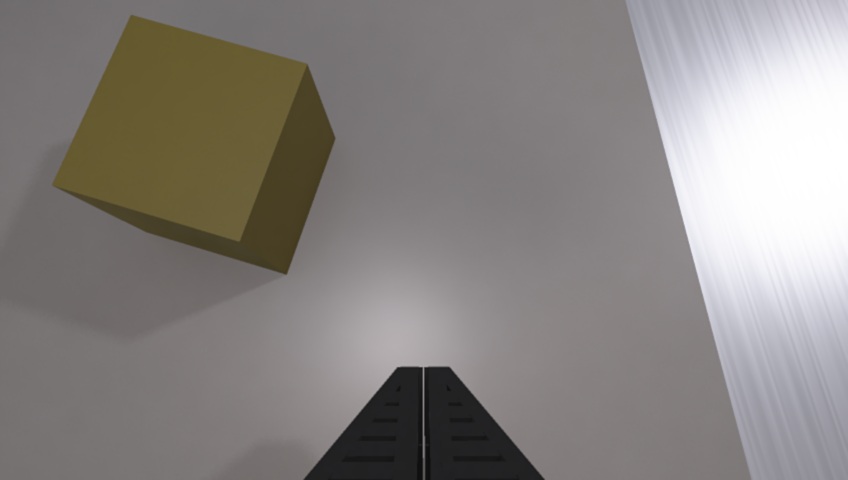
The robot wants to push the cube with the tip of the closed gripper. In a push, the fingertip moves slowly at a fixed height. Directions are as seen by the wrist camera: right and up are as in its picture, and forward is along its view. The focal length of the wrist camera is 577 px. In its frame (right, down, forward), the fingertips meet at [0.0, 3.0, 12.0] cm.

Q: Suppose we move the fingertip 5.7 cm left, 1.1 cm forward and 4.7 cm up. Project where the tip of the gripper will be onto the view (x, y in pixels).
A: [174, 166]

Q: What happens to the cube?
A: It slides, and turns clockwise by about 35° (seen from above).

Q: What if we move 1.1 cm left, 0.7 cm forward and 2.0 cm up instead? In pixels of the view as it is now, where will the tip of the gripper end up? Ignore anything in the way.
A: [372, 284]

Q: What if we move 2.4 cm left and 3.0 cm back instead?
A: [273, 433]

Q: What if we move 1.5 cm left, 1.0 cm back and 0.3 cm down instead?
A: [345, 412]
